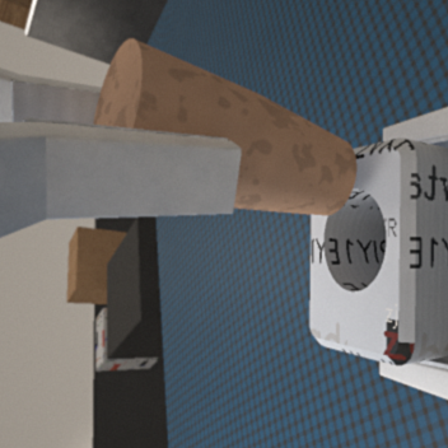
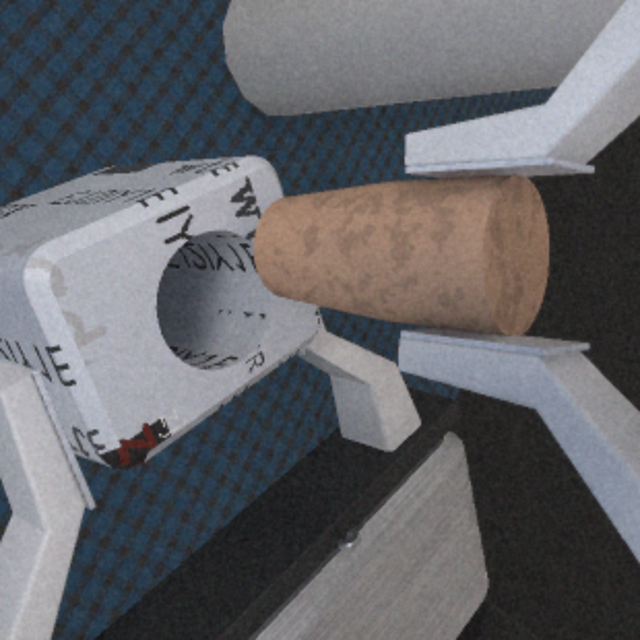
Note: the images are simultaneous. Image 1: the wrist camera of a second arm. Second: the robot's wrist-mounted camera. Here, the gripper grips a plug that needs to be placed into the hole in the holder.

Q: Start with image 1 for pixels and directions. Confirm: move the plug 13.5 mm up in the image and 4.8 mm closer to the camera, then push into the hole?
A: Not yet. That move goes the wrong way. Swing the plug's tail end 7° down in the image and 3° farther from the camera, pivoting on its tip. Shift the plug 13.5 mm down in the image and 4.8 mm closer to the camera. Then slide it straight in.
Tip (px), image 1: (330, 177)
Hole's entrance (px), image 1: (352, 240)
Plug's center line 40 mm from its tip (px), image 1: (134, 118)
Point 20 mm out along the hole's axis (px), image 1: (269, 237)
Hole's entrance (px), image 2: (219, 300)
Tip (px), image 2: (289, 247)
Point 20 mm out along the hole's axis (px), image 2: (304, 308)
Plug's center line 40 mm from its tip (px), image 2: (500, 255)
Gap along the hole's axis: 3.7 mm
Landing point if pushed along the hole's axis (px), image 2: (274, 246)
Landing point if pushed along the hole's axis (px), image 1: (344, 179)
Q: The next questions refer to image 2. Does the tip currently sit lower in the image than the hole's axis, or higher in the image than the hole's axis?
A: Higher
